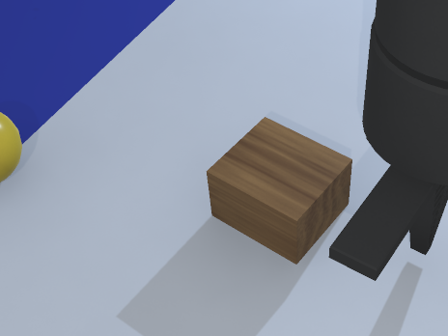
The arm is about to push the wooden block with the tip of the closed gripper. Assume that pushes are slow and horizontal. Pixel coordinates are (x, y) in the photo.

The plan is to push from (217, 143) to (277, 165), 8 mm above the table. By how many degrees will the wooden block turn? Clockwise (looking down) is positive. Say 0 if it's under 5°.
14
